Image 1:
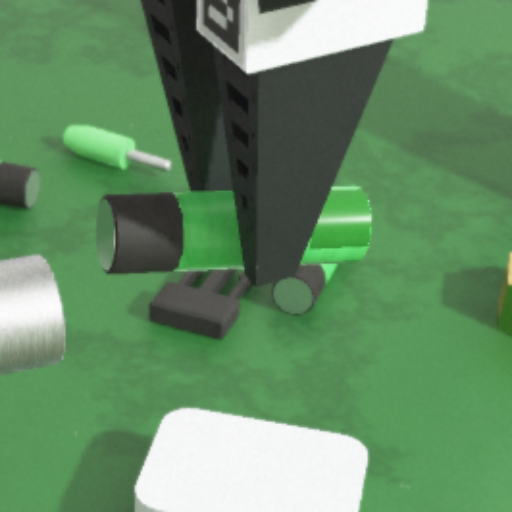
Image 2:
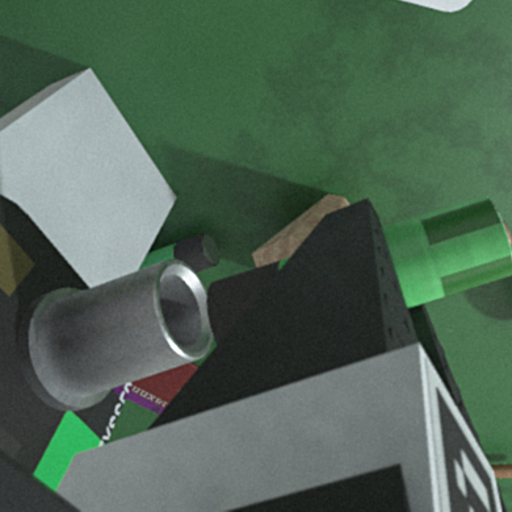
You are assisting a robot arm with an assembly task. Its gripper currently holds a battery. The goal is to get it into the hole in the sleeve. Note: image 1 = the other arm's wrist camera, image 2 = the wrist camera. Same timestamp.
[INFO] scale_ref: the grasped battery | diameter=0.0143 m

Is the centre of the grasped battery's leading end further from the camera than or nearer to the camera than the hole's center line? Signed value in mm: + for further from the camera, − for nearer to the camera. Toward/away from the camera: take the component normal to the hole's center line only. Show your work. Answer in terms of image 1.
Image 1: leading end at (105, 235), hole at (48, 309)
Image 2: leading end at (223, 321), hole at (187, 307)
Let g be the gap along the axis, d the offset away from image 1's camera, and s the offset downward in image 1
s ≈ -11.4 mm
In image 1 it looks 12.7 mm out along the axis: 0.97 g - 0.26 d - 0.01 s = 12.7
In image 2 it looks 4.3 mm across the axis (down is positive): -1.0 d - 0.01 s = 4.3
Solving: g = 11.9 mm, d = -4.2 mm
=> -4.2
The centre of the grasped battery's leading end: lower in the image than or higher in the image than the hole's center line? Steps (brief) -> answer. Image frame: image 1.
Leading end at (105, 235), hole at (48, 309)
Gap along the axis ≈ 11.9 mm
Pushed straight in, it lands at (43, 245)
Its miss has a component of 63.5 px toward the top of the picture
Scale that way ≈ 5.56 px/mm
Offset = 63.5 / 5.56 = 11.4 mm
=> Higher
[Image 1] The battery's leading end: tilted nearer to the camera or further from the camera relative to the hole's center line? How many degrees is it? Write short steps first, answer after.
Leading end at (105, 235)
50 mm back along its center line: (356, 224)
If it were straight, that would be at (350, 192)
The difference has a component of 3.7 px nearer to the camera
At about 2.45 px/mm, that's 3.7 / 2.45 = 1.5 mm
Its back end leans asin(1.5 / 50) = 2° that way, so its leading end points further from the camera
=> Further, 2°
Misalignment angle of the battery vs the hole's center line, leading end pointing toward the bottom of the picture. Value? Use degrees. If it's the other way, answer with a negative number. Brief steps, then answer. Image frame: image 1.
Leading end at (105, 235)
50 mm back along its center line: (356, 224)
If it were straight, that would be at (350, 192)
The difference has a component of 33.0 px toward the bottom of the picture
At about 5.34 px/mm, that's 33.0 / 5.34 = 6.2 mm
Its back end leans asin(6.2 / 50) = 7° that way, so its leading end points toward the top of the picture
=> -7
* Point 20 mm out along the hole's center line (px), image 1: (149, 290)
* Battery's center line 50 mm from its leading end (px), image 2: (499, 234)
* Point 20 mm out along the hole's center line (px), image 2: (279, 275)
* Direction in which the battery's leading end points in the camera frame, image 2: [-0.95, 0.30, 0.01]
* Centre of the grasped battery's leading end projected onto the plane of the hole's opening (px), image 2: (162, 342)
